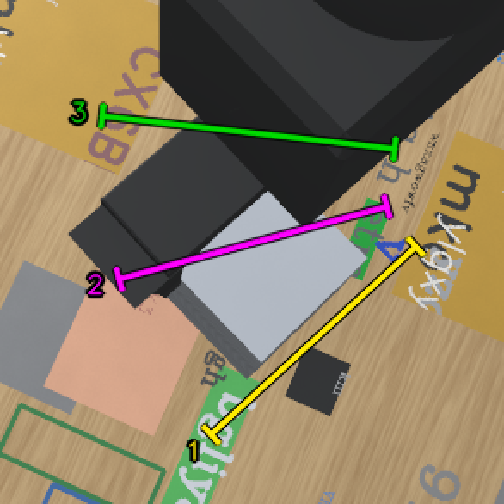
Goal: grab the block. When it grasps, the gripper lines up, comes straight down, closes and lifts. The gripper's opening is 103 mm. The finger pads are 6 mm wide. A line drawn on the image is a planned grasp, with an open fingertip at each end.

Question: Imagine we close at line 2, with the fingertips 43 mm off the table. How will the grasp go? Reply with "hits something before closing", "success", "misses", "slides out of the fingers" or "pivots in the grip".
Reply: success
